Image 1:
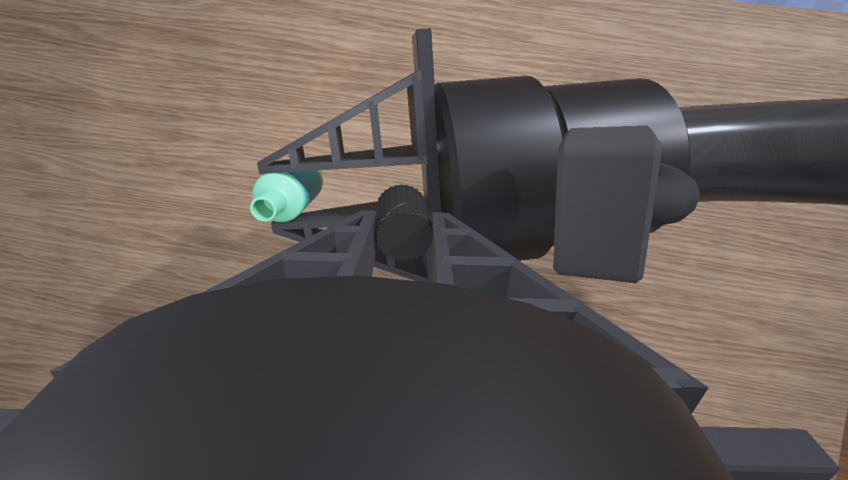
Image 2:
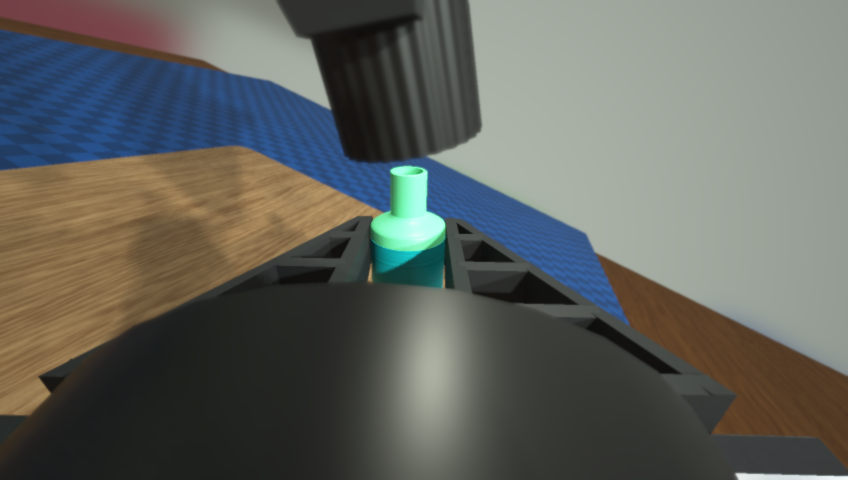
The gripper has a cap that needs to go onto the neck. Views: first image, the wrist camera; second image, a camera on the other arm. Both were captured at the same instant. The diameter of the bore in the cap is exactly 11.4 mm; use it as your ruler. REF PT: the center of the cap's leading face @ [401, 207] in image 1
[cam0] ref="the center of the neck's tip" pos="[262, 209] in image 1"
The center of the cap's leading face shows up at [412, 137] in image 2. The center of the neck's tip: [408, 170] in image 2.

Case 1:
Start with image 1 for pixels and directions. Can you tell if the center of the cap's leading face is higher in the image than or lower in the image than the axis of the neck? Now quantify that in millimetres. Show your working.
Leading end at [401, 207], neck at [262, 209]
Gap along the axis ≈ 18.6 mm
Pushed straight on, it lands at [404, 192]
Its miss has a component of 17.5 px up in the image
Scale that way ≈ 2.53 px/mm
Offset = 17.5 / 2.53 = 6.9 mm
Answer: Higher, 6.9 mm
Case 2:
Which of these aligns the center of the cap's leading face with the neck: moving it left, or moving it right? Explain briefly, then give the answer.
Leading end at [401, 207], neck at [262, 209]
Gap along the axis ≈ 18.6 mm
Pushed straight on, it lands at [404, 192]
Its miss has a component of 142.7 px right
Scale that way ≈ 2.61 px/mm
Offset = 142.7 / 2.61 = 54.7 mm
Answer: Left
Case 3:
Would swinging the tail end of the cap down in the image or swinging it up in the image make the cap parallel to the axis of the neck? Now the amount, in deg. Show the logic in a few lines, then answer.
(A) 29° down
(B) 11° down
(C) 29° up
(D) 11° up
Leading end at [401, 207]
10 mm back along its center line: [403, 222]
If it were straight, that would be at [399, 216]
The difference has a component of 5.9 px down in the image
At about 3.06 px/mm, that's 5.9 / 3.06 = 1.9 mm
Its tail end leans asin(1.9 / 10) = 11° that way, so its leading end points up in the image
Answer: D
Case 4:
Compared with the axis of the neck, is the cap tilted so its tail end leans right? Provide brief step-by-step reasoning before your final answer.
Leading end at [401, 207]
10 mm back along its center line: [403, 222]
If it were straight, that would be at [399, 216]
The difference has a component of 3.6 px right
At about 3.23 px/mm, that's 3.6 / 3.23 = 1.1 mm
Its tail end leans asin(1.1 / 10) = 6° that way, so its leading end points left
Answer: Yes
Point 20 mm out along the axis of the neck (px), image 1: [239, 227]
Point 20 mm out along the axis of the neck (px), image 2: [409, 93]
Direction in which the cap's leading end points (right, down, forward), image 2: [0.18, 0.86, 0.48]
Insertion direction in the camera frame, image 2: [-0.02, 0.91, 0.40]
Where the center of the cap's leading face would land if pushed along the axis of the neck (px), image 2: [410, 272]
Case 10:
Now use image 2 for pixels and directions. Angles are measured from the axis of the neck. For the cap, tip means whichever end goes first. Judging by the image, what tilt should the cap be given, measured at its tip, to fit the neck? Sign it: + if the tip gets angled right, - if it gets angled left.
-12°
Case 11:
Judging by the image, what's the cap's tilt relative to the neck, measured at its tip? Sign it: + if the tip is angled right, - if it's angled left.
12°
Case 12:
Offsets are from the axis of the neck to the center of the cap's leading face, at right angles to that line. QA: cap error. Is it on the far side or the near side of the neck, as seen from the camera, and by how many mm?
Near side, 55.1 mm
